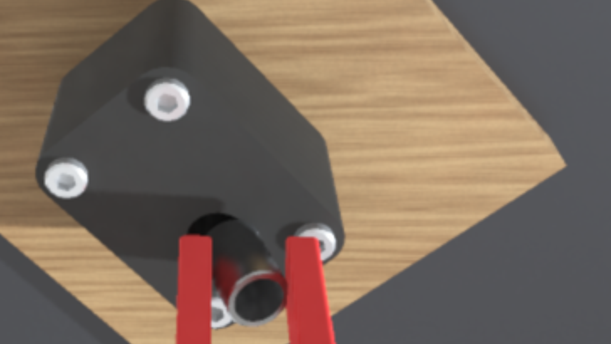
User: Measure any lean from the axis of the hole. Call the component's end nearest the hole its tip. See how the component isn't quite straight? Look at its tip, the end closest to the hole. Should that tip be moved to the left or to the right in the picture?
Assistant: Right

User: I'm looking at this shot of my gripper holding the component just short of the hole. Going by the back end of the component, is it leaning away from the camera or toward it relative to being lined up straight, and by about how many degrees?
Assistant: Toward the camera, 2.8°

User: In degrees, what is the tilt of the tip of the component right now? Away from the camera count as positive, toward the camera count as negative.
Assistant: +2.8°

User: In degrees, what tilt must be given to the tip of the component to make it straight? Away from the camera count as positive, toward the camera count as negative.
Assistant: -2.8°

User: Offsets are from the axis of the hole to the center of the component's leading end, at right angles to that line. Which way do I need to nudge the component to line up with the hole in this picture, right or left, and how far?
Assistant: Left, 2 mm
